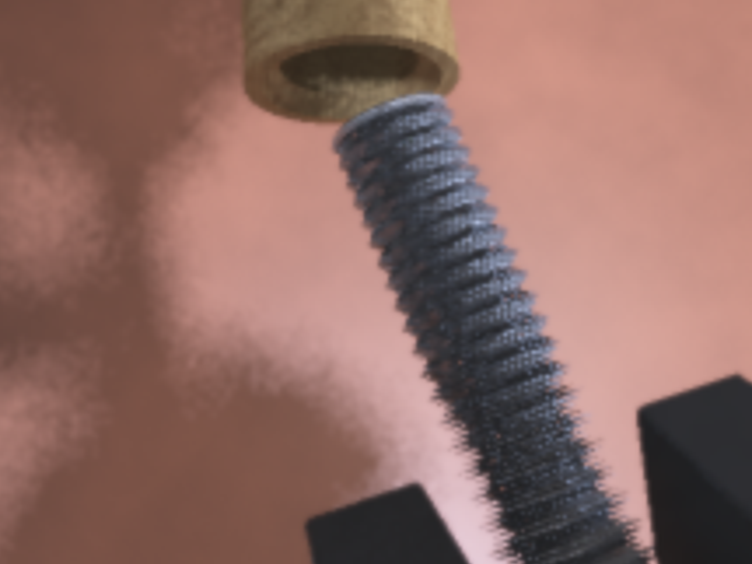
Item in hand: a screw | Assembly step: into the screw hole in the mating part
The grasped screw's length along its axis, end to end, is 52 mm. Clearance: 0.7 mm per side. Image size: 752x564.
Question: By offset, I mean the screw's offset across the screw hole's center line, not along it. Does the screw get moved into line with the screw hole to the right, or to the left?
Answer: left

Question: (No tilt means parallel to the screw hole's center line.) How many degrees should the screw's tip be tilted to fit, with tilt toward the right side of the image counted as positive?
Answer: 16°
